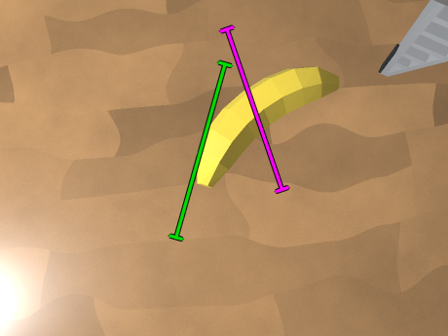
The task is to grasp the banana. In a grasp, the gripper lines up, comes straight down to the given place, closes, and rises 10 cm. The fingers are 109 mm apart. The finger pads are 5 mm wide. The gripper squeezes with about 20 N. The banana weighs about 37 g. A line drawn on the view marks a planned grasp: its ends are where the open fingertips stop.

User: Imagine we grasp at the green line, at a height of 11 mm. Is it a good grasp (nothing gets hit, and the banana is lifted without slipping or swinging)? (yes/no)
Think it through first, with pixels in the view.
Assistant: Open fingertips: (176, 237) and (225, 64)
Way in: clear.
The fingers overlap it by 6 mm from their tips.
They only catch its edge, so the first finger pushes it aside.
Answer: no
